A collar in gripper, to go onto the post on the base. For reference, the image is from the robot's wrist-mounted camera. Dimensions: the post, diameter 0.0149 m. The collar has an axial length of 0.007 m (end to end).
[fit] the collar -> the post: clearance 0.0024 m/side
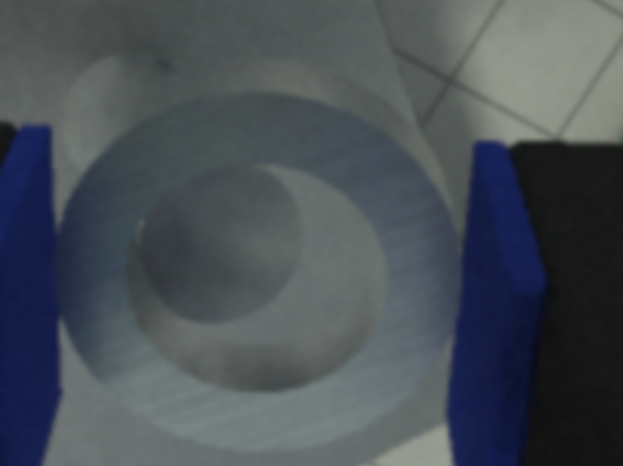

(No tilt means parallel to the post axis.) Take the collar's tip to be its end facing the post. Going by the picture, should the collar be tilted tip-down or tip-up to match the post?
tip-down
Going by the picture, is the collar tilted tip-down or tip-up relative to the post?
tip-up
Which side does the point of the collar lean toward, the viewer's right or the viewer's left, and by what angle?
The viewer's right, 19°
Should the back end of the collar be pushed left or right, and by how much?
Right, 19°
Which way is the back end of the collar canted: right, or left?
It's canted left.
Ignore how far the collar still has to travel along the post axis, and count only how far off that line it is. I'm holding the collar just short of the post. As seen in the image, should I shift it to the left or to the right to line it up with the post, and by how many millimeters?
To the left, 0.7 mm
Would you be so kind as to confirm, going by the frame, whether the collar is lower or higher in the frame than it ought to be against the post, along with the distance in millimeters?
Higher, 3.8 mm
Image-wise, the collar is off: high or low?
High
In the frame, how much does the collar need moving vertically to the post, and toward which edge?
3.8 mm, toward the bottom edge
